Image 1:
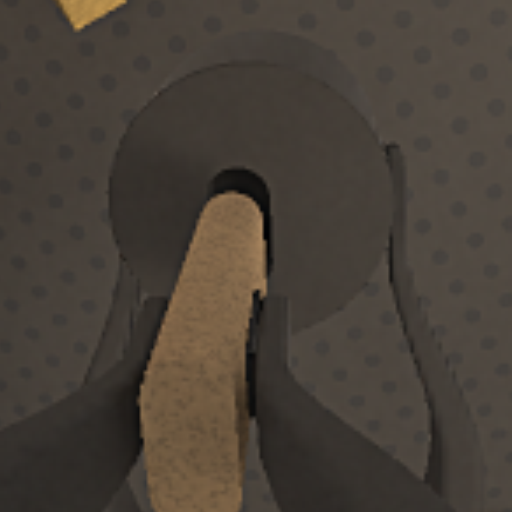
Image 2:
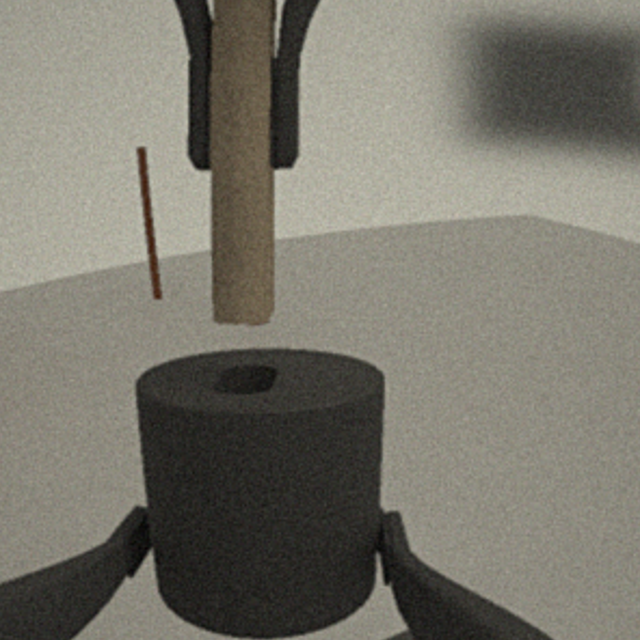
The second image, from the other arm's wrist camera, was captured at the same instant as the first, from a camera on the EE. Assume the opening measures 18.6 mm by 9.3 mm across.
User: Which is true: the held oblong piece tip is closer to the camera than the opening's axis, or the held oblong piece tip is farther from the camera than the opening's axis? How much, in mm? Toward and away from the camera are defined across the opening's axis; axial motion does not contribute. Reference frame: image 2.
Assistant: closer, 0.3 mm

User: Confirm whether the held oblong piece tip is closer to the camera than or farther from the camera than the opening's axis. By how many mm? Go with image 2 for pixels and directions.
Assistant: closer, 0.3 mm

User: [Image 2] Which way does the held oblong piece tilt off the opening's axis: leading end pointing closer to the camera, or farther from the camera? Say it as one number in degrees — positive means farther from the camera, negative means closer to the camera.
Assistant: 0

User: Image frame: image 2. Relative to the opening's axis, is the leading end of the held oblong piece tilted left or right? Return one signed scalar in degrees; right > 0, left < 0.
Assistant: 0

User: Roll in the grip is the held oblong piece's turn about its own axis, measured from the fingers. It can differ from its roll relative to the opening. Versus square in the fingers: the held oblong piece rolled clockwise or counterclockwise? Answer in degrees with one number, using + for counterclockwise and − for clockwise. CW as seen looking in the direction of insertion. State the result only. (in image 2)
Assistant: 0
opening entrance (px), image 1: (239, 230)
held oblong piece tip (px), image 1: (233, 256)
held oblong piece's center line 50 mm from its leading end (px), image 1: (192, 442)
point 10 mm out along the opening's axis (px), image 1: (233, 253)
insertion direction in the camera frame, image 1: [-0.01, -0.23, 0.97]
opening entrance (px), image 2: (246, 378)
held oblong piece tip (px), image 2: (245, 315)
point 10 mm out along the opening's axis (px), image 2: (245, 316)
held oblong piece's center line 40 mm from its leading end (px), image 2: (245, 59)
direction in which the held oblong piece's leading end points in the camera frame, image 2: [-0.01, 0.94, 0.34]
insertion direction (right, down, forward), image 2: [-0.01, 0.94, 0.34]
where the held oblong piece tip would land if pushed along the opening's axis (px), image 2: (246, 379)
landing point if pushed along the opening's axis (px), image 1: (238, 232)
